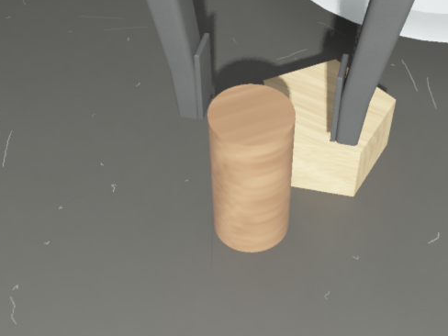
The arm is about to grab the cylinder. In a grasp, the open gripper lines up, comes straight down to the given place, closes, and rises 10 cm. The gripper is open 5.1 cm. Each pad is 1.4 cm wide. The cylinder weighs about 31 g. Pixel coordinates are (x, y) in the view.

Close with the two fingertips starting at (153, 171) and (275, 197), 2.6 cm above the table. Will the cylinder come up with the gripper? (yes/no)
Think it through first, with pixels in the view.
Way in: a finger hits the cylinder at (287, 118).
Answer: no
